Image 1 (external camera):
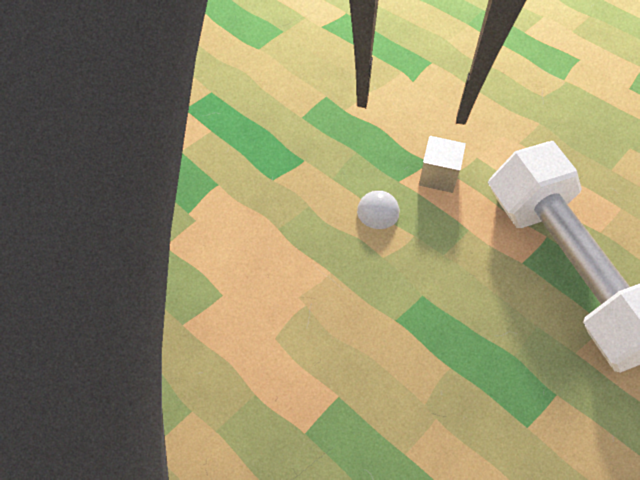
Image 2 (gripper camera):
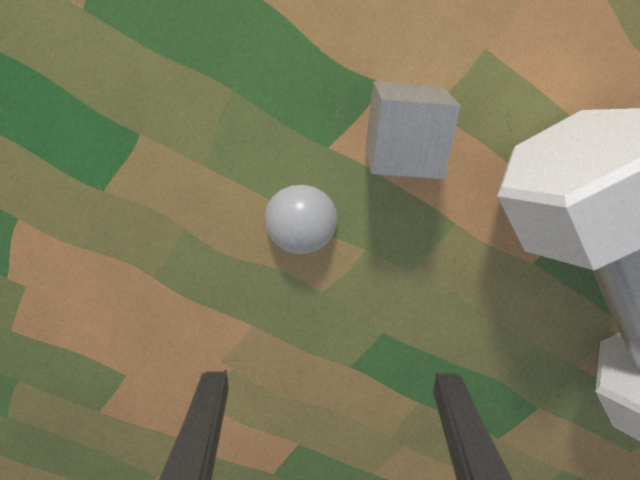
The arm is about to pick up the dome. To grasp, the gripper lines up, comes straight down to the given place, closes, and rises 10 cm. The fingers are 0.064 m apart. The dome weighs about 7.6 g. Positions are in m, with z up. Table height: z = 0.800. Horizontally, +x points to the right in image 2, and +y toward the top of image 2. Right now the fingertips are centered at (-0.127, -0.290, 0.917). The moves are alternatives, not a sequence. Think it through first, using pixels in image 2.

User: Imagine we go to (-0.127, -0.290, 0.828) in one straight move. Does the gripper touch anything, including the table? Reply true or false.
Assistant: Path of the gripper's tip: (331, 380) to (325, 238)
Height above the table: 0.117 m to 0.028 m
Nothing is in the way.
Answer: false

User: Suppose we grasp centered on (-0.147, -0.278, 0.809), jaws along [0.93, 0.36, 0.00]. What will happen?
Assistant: Open fingertips: (222, 219) and (345, 174)
Their height above the table: 0.009 m
Way in: clear.
The fingers overlap it by 0.003 m from their tips.
They only catch its edge, so the first finger pushes it aside.
Answer: A finger catches its edge, and pushes it aside.

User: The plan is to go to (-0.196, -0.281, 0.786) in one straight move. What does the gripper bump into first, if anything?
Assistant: Path of the gripper's tip: (331, 380) to (191, 185)
Height above the table: 0.117 m to -0.014 m
After 0.114 m, a finger hits the dome at (293, 223).
Answer: The dome
